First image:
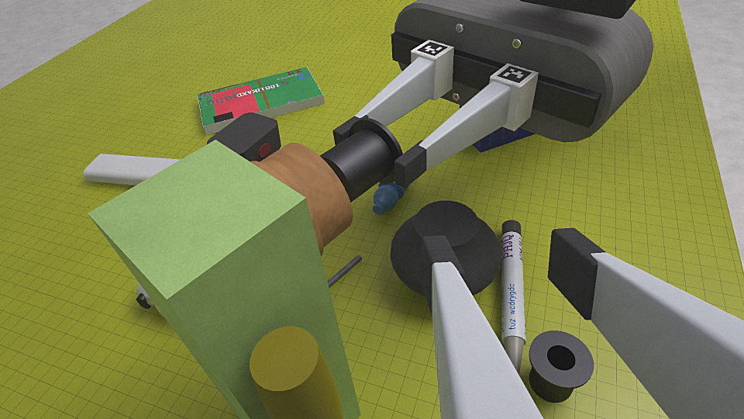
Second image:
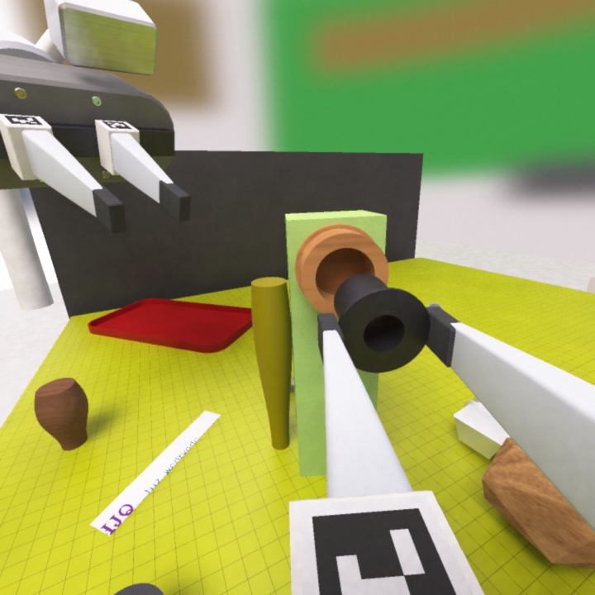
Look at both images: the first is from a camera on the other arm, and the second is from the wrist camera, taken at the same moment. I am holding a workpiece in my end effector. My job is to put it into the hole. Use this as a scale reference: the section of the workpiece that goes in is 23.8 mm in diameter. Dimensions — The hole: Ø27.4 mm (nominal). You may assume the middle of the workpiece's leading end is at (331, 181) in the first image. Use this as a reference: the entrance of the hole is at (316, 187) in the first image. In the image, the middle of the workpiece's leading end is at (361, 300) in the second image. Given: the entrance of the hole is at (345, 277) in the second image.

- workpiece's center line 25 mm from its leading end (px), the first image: (371, 154)
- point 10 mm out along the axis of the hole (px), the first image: (334, 174)
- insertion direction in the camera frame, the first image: [-0.68, 0.56, -0.48]
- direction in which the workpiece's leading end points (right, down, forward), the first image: [-0.67, 0.52, -0.53]
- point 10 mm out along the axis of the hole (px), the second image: (350, 283)
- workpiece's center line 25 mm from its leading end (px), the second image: (380, 328)
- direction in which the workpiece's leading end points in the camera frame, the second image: [-0.06, -0.38, 0.92]
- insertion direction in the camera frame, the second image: [-0.05, -0.32, 0.95]
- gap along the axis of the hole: 11 mm
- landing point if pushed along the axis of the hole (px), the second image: (354, 292)
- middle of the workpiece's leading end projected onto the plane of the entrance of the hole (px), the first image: (311, 196)
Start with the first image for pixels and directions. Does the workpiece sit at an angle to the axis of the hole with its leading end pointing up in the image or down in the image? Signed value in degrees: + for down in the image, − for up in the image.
-1.8
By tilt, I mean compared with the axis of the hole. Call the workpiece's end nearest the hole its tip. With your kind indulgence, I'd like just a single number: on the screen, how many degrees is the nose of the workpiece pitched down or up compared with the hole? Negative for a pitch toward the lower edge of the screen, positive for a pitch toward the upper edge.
+1.8°
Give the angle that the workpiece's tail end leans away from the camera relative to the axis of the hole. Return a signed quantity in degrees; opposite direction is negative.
3.2
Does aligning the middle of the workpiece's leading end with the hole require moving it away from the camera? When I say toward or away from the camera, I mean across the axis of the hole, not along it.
no
